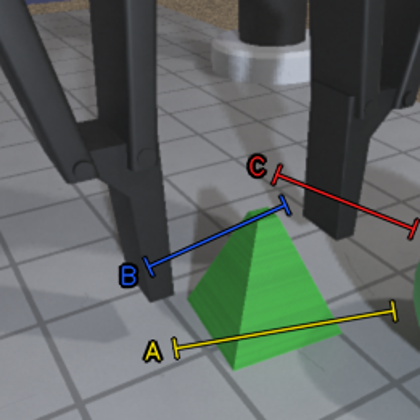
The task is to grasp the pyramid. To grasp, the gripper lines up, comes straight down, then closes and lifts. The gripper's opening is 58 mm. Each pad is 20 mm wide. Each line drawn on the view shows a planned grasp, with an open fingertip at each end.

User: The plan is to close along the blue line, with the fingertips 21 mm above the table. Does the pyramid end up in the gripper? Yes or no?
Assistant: No
